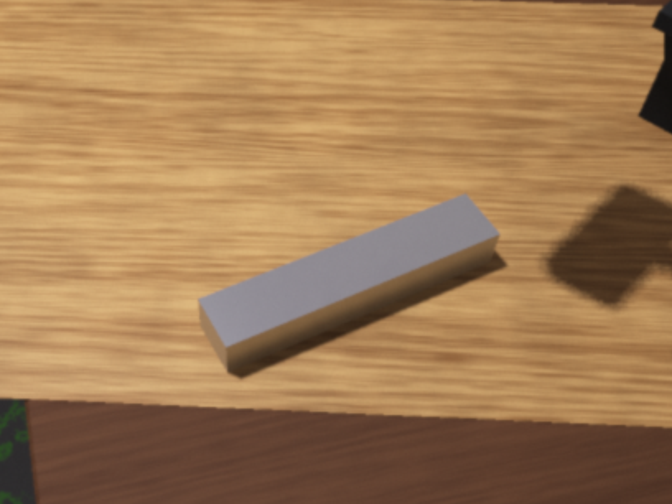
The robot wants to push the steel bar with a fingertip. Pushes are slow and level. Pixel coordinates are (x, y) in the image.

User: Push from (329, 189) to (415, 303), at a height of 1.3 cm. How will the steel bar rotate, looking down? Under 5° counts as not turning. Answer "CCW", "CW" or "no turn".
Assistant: CW
